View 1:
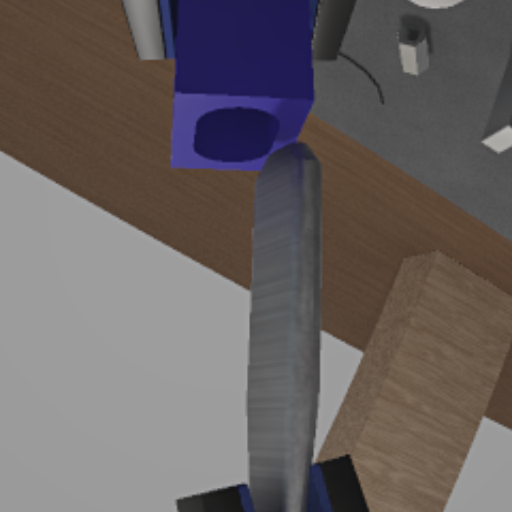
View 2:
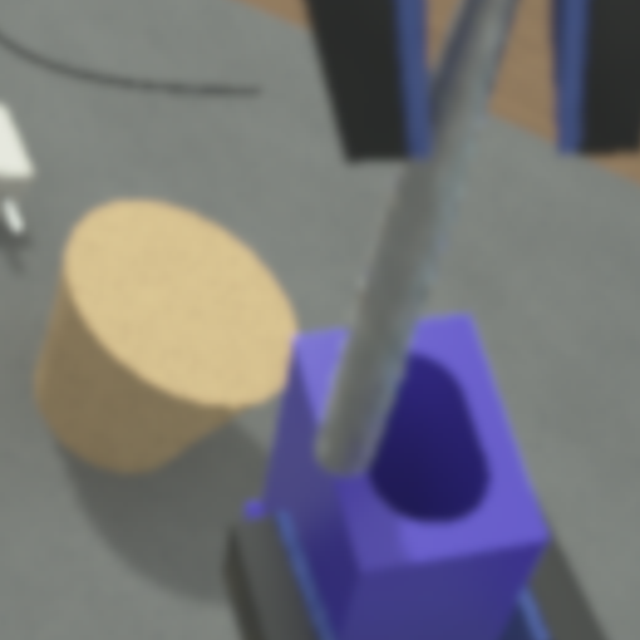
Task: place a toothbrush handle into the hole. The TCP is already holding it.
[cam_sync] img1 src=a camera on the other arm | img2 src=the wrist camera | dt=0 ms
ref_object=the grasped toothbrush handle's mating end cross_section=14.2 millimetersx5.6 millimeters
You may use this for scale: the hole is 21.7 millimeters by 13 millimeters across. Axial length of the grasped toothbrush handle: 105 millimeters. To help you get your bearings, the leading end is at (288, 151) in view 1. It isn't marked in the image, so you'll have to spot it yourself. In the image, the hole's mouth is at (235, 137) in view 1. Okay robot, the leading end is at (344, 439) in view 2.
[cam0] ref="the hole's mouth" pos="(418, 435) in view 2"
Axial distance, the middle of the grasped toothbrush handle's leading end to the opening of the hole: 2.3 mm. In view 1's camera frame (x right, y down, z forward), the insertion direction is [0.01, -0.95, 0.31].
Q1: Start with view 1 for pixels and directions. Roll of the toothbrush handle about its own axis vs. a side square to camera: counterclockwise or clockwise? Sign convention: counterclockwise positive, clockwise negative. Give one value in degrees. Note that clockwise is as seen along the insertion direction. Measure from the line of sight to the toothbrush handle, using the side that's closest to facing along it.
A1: -35

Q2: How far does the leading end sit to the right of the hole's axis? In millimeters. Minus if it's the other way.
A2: 8

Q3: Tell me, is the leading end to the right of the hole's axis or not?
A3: Yes

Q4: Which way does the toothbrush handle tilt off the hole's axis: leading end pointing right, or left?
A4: Right

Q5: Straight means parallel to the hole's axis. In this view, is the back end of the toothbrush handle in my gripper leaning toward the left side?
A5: Yes

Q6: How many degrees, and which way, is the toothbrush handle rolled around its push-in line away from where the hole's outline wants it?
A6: 26° clockwise.

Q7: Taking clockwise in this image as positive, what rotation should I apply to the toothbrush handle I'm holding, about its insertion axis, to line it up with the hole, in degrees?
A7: -26°

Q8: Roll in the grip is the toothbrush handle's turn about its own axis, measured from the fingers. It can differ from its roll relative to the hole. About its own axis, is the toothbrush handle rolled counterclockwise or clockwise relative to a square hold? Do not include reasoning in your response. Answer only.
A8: Clockwise
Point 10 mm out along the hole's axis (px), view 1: (234, 195)
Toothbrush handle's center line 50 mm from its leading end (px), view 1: (278, 473)
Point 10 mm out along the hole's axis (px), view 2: (435, 381)
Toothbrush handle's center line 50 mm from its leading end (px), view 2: (458, 94)
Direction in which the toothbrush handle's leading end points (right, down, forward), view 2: [-0.25, 0.49, 0.84]
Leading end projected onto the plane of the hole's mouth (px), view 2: (341, 450)
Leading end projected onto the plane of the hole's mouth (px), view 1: (287, 138)
